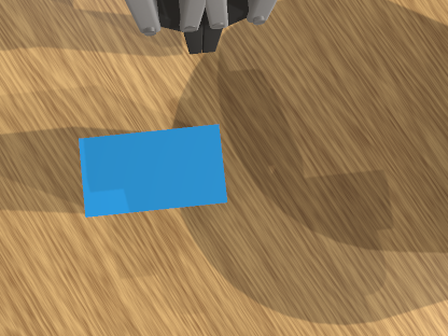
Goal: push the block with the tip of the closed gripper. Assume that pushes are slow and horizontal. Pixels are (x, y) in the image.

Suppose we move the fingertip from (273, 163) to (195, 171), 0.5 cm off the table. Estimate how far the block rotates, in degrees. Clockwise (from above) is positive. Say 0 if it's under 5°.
0
